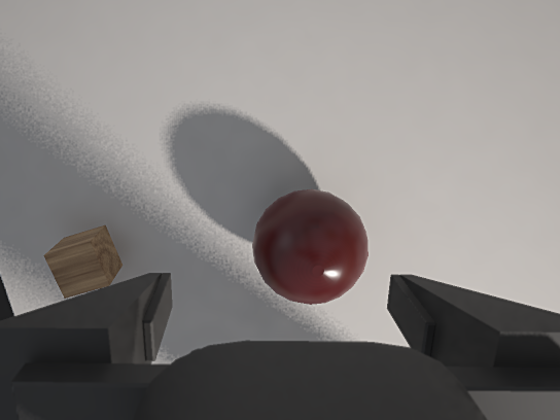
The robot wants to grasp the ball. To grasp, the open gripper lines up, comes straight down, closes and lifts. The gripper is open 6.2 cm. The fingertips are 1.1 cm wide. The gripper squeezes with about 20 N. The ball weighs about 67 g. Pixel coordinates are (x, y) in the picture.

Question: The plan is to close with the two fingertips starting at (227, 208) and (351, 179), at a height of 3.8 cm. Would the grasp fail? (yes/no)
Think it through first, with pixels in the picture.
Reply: Way in: clear.
The fingers overlap it by 0.4 cm from their tips.
They only catch its edge, so the first finger pushes it aside.
Answer: yes
